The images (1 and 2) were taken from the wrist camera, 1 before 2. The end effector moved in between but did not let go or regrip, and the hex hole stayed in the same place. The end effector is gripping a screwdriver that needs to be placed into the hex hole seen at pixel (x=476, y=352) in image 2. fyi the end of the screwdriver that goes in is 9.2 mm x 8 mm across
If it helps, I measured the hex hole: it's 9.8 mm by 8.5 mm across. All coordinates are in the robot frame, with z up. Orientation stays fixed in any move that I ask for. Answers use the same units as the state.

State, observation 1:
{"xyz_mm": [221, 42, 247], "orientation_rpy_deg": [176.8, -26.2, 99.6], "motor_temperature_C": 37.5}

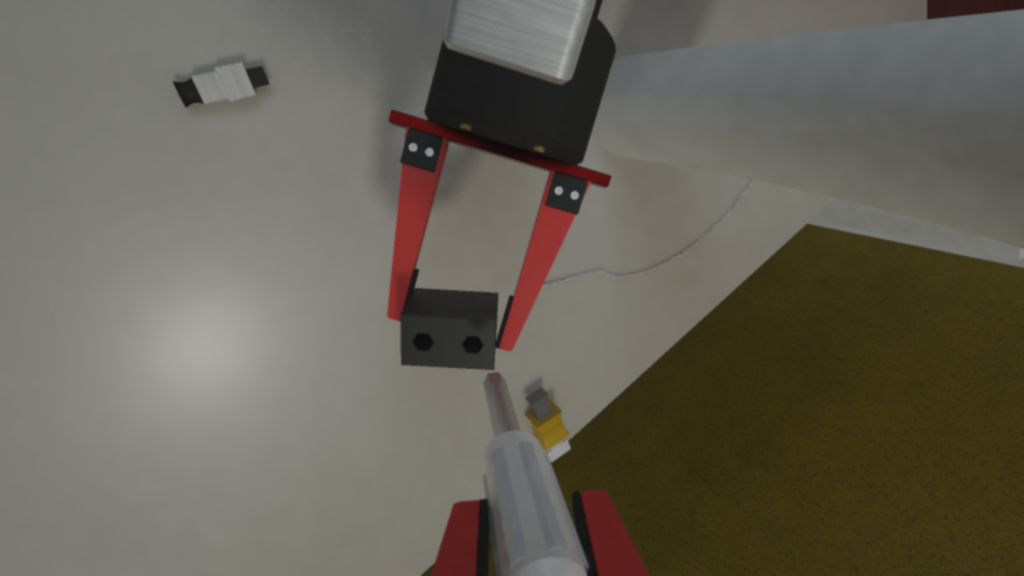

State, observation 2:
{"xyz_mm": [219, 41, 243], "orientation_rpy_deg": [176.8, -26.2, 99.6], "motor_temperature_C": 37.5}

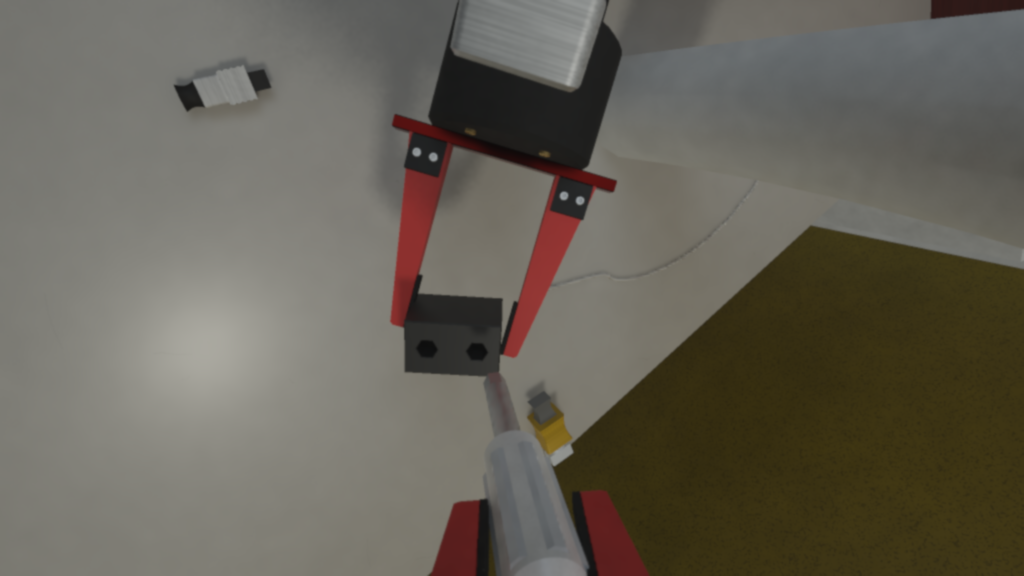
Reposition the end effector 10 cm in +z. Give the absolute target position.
[219, 41, 343]
